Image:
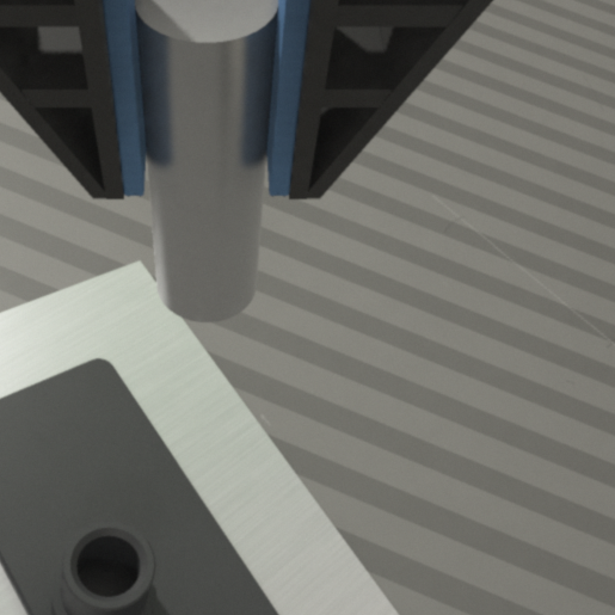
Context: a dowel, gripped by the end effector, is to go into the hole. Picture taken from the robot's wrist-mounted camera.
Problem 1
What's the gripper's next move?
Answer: Tilt the dowel's rear end 9° to the right, pivoting on its lower end. Shift the dowel 5 mm to the left and 2 mm nearer to the camera. Then push it straight in.
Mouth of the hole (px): (109, 563)
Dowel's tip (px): (206, 283)
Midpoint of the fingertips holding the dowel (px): (206, 166)
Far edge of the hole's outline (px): (115, 534)
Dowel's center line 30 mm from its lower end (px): (206, 49)
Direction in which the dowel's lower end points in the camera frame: [0.00, 0.55, 0.83]
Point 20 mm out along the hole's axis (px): (116, 525)
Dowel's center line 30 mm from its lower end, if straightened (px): (263, 56)
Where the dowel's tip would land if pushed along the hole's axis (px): (136, 561)
